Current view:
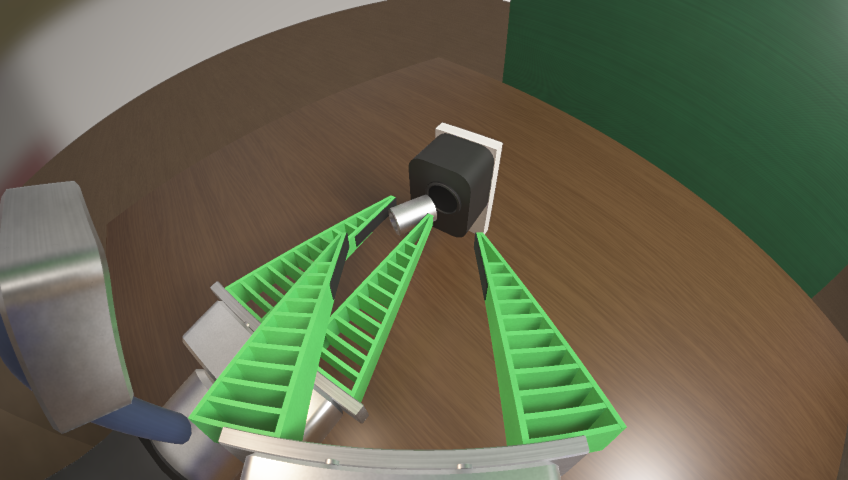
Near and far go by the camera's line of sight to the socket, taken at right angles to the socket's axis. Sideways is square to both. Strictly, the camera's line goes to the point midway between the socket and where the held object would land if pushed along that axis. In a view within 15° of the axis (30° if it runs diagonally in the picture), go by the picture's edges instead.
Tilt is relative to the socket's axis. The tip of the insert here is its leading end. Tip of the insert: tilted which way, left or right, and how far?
26° to the right

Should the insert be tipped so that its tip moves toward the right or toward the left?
Its tip should move toward the left.

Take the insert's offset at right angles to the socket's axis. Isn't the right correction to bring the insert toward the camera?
Yes

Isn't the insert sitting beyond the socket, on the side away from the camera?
Yes

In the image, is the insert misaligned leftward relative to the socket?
Yes

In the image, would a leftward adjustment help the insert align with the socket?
No

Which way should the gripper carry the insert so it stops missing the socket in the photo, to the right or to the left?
It should carry it to the right.

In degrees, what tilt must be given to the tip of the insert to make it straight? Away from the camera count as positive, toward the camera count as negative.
+14°

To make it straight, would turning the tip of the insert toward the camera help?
No
